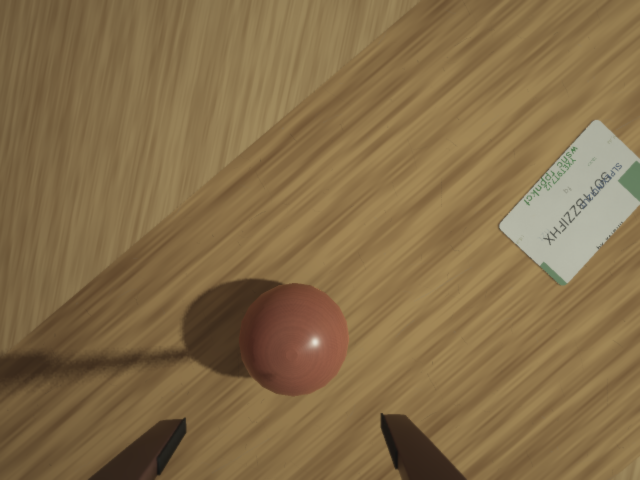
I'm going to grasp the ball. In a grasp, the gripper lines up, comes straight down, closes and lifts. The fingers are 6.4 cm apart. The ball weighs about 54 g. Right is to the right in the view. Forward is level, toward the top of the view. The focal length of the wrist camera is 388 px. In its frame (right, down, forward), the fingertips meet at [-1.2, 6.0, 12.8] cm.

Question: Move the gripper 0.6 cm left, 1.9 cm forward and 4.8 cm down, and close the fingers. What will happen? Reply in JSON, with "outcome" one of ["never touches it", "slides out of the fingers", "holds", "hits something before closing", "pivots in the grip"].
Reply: {"outcome": "slides out of the fingers"}

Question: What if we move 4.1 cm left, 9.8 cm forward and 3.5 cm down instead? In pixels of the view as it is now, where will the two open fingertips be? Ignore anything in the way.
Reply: [110, 147] and [266, 145]

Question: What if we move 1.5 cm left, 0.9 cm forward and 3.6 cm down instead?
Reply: [177, 360] and [329, 357]

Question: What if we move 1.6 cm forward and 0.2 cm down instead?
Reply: [187, 374] and [379, 370]

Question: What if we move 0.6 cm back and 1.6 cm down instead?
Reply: [200, 419] and [372, 415]

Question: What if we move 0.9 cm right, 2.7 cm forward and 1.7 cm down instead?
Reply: [224, 331] and [396, 328]

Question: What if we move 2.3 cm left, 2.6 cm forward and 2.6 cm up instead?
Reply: [62, 378] and [310, 373]

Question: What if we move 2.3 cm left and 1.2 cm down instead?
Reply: [132, 409] and [311, 405]

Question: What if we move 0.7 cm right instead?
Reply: [208, 425] and [402, 420]
